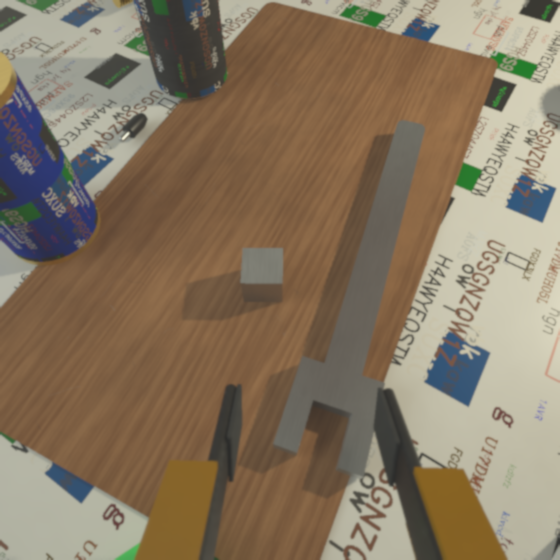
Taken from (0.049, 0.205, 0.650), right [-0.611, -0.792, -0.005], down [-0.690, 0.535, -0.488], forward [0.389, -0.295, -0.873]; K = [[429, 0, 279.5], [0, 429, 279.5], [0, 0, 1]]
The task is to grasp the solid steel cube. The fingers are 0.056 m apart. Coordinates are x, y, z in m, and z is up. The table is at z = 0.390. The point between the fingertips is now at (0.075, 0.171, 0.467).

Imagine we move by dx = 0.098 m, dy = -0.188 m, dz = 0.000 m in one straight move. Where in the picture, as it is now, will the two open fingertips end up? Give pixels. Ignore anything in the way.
(394, 99) and (482, 100)

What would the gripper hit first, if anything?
Nothing

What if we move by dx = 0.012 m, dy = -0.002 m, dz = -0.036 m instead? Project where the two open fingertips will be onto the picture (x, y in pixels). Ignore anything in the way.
(237, 399) and (347, 402)

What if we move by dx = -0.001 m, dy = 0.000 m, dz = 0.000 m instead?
(243, 406) and (377, 409)

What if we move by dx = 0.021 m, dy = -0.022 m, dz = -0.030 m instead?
(259, 358) and (367, 361)

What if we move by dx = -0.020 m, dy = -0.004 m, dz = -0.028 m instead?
(279, 447) and (400, 450)
